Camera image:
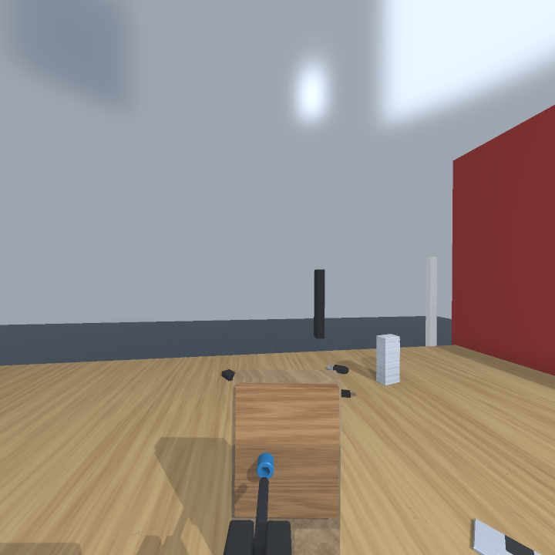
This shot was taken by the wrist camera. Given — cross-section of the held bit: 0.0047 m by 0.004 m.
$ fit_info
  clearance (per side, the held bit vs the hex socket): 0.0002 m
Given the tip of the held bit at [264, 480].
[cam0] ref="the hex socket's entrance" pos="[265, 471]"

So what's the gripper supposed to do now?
It's lined up and straight, so guide it straight in.
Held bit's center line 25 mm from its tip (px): [260, 540]
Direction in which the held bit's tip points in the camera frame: [0.00, 0.00, 1.00]
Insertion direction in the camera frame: [0.01, 0.00, 1.00]
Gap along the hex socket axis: 5.3 mm
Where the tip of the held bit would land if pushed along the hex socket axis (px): [264, 471]
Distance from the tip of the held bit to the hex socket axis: 0.2 mm
